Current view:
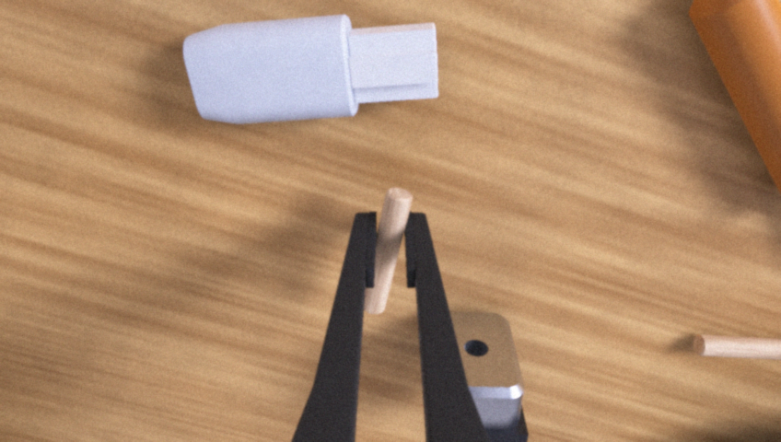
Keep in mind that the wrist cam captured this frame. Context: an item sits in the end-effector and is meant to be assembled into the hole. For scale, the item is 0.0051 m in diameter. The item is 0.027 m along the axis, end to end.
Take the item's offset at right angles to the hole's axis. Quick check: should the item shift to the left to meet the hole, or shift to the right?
It should shift to the right.
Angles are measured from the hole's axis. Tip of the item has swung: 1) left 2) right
1
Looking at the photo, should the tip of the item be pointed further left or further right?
It should be pointed further right.
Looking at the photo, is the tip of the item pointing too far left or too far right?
It's pointing too far left.
